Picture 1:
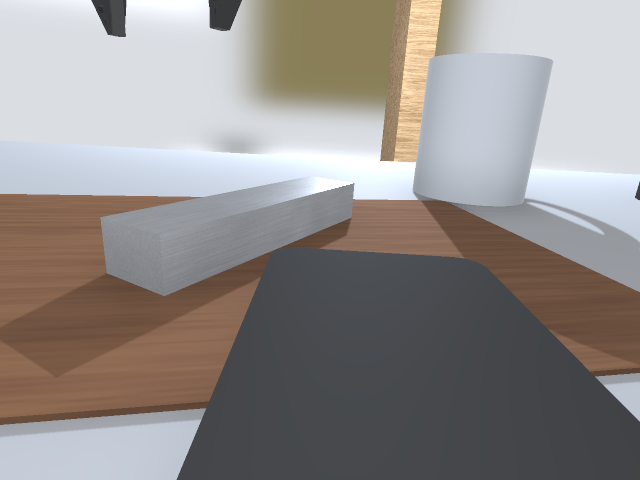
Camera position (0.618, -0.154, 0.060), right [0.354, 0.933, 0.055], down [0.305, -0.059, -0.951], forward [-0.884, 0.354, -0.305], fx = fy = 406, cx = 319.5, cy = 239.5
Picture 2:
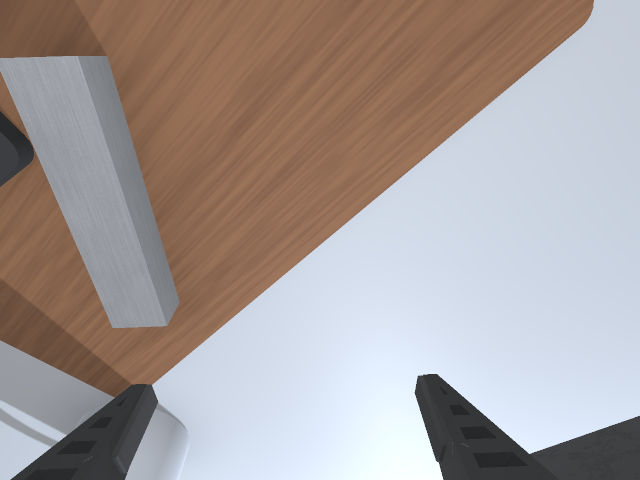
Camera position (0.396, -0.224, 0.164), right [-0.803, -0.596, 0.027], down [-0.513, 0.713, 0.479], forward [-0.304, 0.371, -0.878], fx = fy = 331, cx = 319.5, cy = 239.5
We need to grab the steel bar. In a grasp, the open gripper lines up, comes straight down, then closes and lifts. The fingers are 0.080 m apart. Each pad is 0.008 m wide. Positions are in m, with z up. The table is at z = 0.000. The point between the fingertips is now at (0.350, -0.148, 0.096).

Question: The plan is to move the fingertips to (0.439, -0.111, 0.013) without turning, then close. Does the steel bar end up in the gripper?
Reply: Yes
